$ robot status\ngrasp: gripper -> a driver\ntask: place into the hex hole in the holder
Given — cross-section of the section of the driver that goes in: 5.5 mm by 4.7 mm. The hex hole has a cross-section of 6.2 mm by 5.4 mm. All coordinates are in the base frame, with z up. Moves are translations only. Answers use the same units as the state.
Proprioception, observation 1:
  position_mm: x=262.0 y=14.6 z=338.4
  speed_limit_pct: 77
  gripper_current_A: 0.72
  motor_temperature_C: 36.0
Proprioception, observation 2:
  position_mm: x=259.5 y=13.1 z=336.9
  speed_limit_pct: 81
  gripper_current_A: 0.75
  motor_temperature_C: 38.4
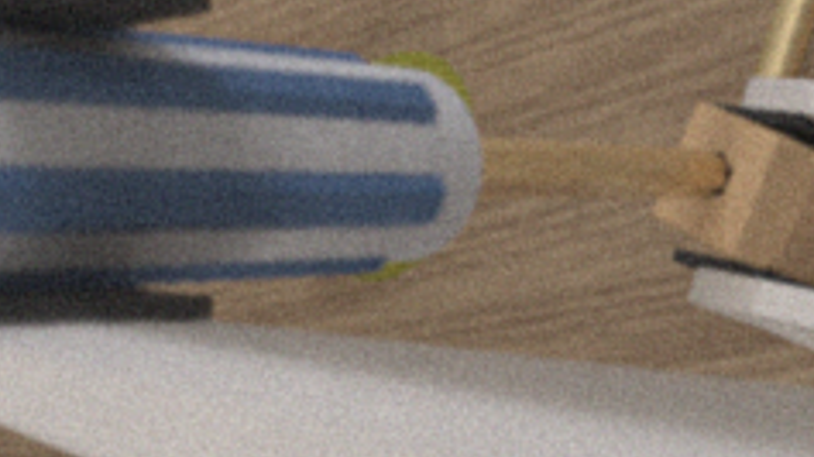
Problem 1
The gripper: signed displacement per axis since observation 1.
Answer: x=-2.5 y=-1.5 z=-1.5

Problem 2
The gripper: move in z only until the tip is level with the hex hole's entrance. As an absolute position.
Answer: x=259.5 y=13.1 z=335.9

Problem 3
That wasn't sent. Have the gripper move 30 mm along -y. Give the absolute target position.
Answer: x=259.5 y=-16.9 z=336.9

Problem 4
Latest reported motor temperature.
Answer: 38.4 C
